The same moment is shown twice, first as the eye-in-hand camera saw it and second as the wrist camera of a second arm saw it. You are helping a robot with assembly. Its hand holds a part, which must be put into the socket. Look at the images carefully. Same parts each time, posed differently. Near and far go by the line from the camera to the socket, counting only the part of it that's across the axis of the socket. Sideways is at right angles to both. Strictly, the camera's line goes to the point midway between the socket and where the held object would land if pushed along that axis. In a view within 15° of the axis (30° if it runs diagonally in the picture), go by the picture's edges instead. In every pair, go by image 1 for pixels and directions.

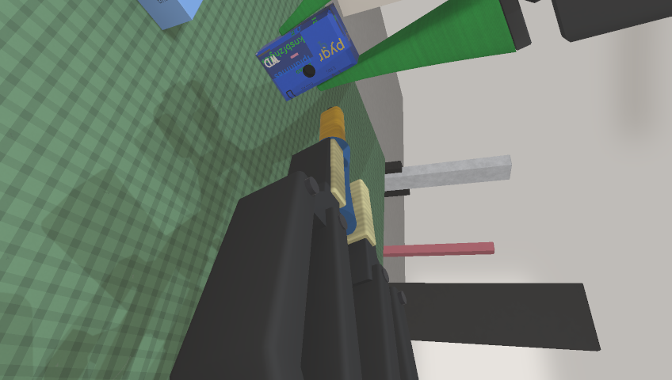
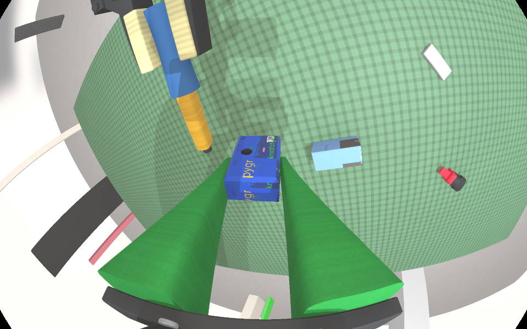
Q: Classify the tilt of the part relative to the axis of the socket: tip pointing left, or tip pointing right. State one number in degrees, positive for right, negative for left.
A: -8
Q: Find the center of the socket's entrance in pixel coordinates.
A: (309, 71)
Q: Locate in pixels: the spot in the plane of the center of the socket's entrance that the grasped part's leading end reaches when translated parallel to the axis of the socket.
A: (332, 111)
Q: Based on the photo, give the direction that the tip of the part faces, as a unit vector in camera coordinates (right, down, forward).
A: [-0.01, -0.64, 0.77]

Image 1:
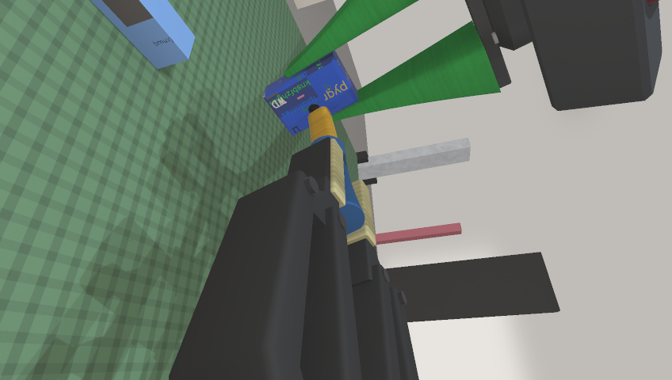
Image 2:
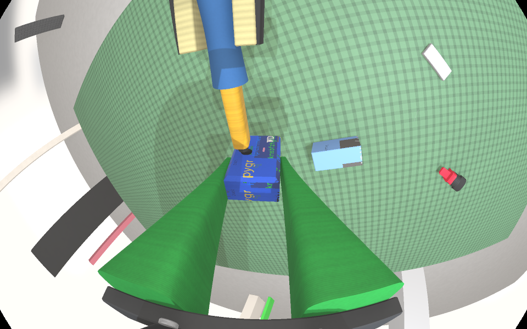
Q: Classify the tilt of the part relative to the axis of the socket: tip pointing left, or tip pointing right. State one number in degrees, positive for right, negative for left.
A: -7
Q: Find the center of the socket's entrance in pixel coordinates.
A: (314, 109)
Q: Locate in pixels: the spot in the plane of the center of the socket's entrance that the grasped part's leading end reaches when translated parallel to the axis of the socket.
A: (318, 109)
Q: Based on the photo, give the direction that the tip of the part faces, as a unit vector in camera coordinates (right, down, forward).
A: [-0.13, -0.63, 0.77]

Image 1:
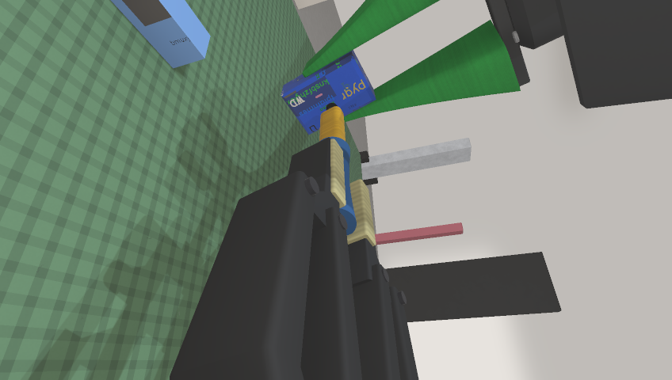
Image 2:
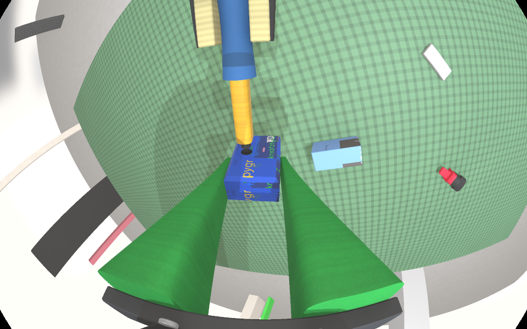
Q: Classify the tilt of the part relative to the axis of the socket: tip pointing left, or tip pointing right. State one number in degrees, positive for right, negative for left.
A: 0
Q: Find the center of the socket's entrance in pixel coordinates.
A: (332, 108)
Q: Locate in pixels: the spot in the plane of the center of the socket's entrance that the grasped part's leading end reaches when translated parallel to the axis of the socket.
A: (332, 108)
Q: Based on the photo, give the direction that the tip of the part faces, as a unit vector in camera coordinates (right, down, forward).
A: [-0.01, -0.64, 0.77]
